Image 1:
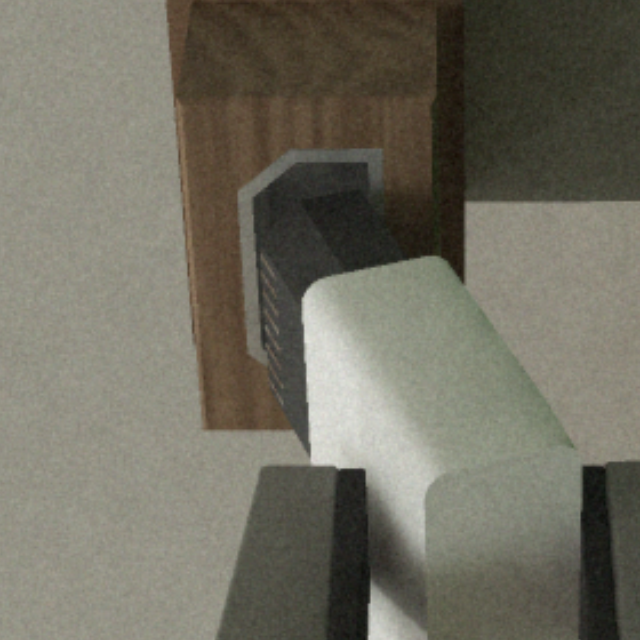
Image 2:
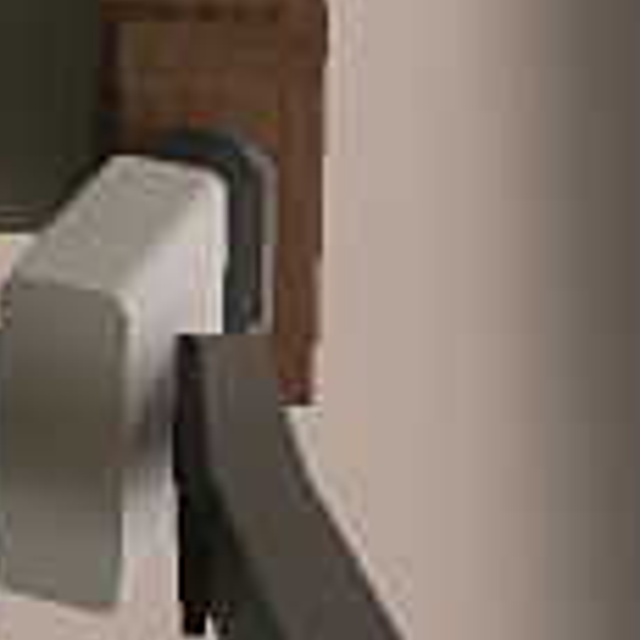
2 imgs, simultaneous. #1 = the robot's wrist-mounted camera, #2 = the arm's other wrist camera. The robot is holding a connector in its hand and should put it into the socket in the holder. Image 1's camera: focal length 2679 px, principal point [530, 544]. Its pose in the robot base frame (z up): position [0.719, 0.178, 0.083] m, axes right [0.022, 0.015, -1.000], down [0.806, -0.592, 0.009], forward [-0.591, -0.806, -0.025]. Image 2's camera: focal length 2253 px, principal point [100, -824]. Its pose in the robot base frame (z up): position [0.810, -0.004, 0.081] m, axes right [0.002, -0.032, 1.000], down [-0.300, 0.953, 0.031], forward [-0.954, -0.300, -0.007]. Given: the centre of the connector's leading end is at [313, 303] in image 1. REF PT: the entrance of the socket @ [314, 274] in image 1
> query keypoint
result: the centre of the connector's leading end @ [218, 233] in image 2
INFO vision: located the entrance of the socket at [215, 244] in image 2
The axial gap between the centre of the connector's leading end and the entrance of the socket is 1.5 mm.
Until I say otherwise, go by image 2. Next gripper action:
Swing the connector's tail end 20.4° right and 2.8° away from the camera, pivoting on its leading end. Shift the connector 1.7 mm away from the camera. Then push it straight in.
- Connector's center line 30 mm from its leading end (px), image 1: [455, 529]
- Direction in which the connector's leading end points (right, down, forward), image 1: [-0.37, -0.57, 0.73]
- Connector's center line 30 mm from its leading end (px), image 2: [100, 387]
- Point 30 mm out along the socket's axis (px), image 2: [233, 417]
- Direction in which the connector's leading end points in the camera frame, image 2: [0.36, 0.03, 0.93]
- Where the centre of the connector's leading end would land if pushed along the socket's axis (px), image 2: [217, 226]
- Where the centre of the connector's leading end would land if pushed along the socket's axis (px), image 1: [314, 293]
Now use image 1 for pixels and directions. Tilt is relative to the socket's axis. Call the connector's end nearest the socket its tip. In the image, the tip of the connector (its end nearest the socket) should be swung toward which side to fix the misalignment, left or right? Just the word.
right
